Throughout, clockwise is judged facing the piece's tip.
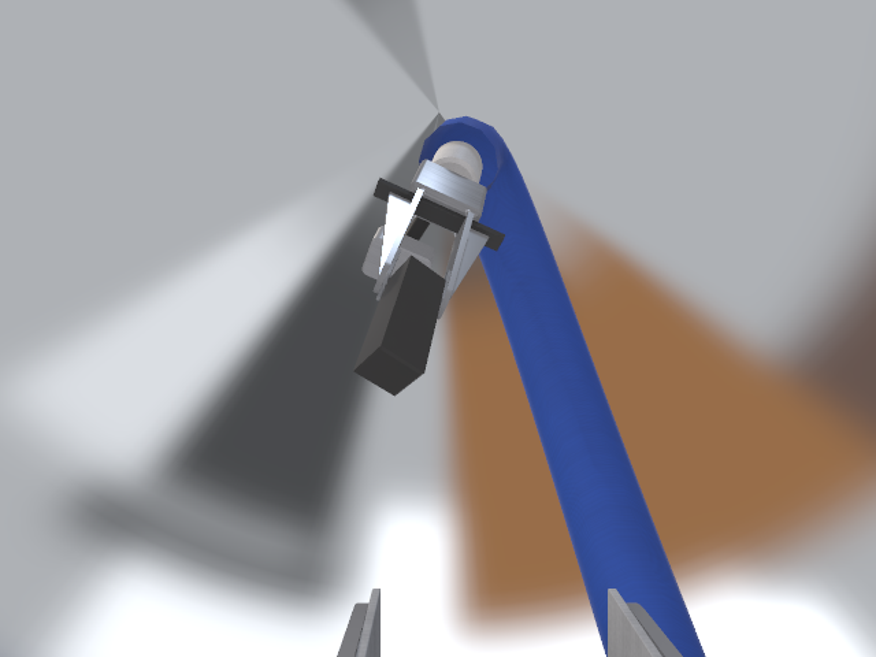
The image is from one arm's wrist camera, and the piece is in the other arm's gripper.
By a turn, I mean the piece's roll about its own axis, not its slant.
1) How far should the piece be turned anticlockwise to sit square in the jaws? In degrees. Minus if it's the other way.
16.5
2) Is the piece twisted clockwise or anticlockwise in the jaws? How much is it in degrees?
clockwise, 16.5°
